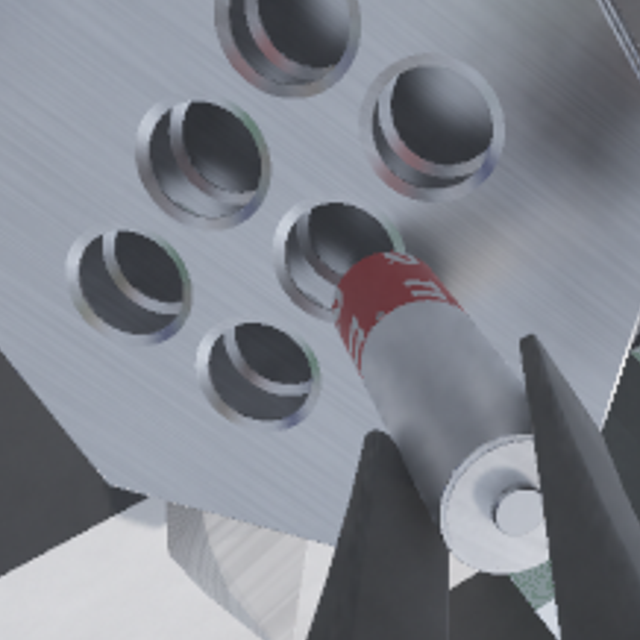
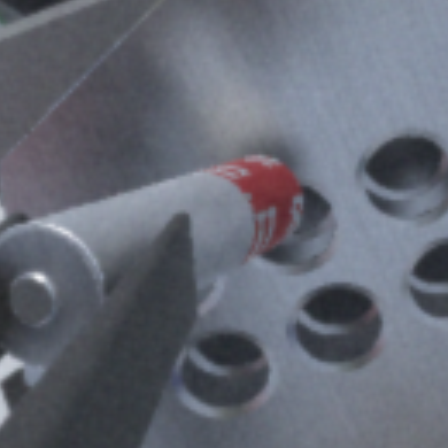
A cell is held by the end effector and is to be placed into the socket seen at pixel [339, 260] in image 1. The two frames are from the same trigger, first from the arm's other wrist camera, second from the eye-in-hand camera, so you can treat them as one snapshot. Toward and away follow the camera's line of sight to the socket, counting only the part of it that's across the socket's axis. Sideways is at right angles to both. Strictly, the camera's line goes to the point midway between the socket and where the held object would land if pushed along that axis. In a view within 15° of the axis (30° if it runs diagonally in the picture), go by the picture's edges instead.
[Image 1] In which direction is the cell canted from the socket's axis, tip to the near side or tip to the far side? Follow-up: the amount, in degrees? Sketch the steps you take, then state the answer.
Tip at (387, 305)
50 mm back along its center line: (477, 445)
If it were straight, that would be at (309, 452)
The difference has a component of 75.5 px to the near side
At about 7.07 px/mm, that's 75.5 / 7.07 = 10.7 mm
Its rear end leans asin(10.7 / 50) = 12° that way, so its tip points to the far side
Answer: Far side, 12 deg

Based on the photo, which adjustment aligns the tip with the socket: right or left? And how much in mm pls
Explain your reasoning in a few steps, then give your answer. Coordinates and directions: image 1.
Tip at (387, 305), socket at (339, 260)
Gap along the axis ≈ 6.9 mm
Pushed straight in, it lands at (395, 290)
Its miss has a component of 63.5 px right
Scale that way ≈ 6.03 px/mm
Offset = 63.5 / 6.03 = 10.5 mm
Answer: Left, 10.5 mm

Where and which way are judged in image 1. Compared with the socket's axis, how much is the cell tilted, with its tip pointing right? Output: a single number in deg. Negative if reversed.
-20
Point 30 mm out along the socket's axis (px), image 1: (291, 328)
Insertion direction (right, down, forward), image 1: [0.14, -0.45, 0.88]
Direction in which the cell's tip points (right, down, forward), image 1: [-0.27, -0.43, 0.86]
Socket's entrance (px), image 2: (290, 227)
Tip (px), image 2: (260, 200)
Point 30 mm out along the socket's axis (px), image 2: (284, 300)
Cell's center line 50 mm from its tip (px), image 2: (111, 265)
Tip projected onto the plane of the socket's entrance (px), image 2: (262, 187)

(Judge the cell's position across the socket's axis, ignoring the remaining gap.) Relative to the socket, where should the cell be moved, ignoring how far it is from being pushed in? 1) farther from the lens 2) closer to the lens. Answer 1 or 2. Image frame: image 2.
1

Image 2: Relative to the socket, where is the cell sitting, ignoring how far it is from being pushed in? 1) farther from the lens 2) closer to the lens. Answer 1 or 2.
2
